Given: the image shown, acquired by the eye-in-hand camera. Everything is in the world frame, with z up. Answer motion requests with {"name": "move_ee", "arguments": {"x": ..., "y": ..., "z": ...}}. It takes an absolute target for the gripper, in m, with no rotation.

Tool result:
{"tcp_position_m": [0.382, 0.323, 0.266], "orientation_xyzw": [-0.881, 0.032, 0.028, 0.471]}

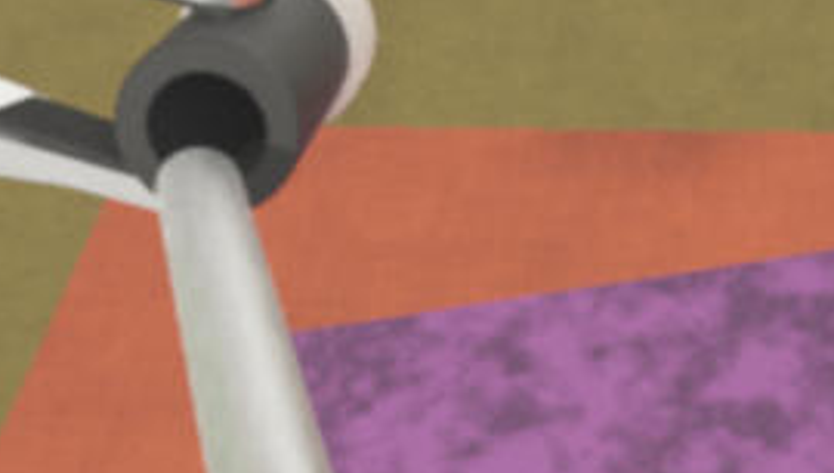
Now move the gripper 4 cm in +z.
{"name": "move_ee", "arguments": {"x": 0.382, "y": 0.323, "z": 0.306}}
